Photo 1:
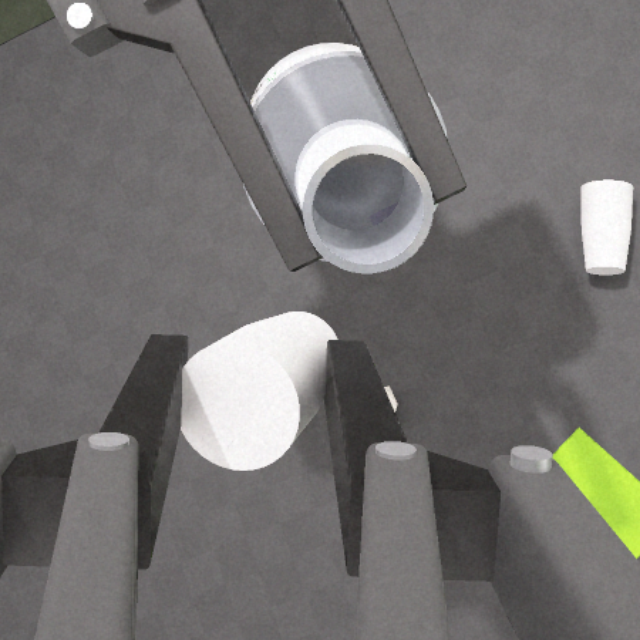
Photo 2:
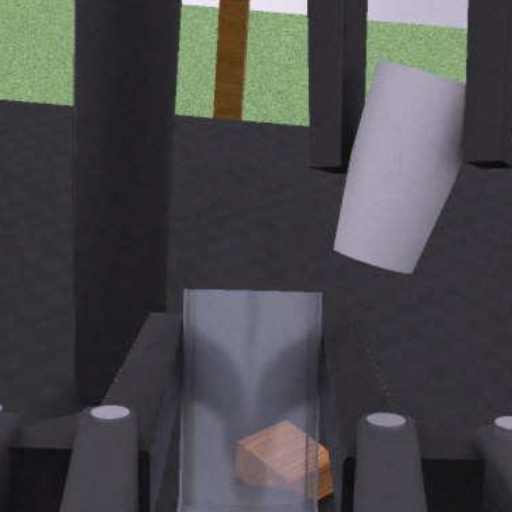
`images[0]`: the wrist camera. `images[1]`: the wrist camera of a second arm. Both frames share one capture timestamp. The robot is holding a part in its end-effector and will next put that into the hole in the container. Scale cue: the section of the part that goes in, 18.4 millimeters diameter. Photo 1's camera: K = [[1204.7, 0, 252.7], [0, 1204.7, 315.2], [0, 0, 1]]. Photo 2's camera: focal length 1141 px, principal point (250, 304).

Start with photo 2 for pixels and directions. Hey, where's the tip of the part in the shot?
(372, 260)
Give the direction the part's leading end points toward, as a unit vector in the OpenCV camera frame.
[-0.29, 0.94, 0.16]
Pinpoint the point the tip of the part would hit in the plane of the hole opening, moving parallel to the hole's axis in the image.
(371, 294)
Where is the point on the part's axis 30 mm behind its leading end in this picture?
(425, 94)
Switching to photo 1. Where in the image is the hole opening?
(368, 209)
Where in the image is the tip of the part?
(300, 352)
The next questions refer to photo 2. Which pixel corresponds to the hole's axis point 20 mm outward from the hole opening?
(256, 167)
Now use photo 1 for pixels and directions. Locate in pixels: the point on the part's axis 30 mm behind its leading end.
(242, 401)
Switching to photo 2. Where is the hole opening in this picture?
(253, 291)
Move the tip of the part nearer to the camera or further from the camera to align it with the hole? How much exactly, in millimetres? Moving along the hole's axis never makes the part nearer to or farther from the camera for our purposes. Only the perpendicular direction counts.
Nearer, 17.1 mm
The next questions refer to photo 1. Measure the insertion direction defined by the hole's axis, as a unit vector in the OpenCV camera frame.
[0.02, -0.25, 0.97]
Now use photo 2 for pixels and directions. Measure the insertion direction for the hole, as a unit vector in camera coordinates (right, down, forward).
[-0.02, 1.00, 0.01]
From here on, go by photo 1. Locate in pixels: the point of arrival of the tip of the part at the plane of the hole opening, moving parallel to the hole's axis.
(299, 342)
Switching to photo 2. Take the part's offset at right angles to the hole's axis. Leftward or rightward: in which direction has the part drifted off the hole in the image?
Rightward
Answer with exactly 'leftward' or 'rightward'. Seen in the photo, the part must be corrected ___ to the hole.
leftward
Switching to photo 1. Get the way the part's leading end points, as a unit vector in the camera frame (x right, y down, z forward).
[0.32, -0.21, 0.92]
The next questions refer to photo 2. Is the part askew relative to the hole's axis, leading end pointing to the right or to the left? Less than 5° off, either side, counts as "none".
Left
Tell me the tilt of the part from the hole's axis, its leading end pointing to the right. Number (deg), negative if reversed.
-15.7
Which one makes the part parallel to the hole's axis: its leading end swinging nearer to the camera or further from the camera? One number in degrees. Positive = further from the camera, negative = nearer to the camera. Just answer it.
-8.5
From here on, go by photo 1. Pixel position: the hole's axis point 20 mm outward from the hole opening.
(377, 230)
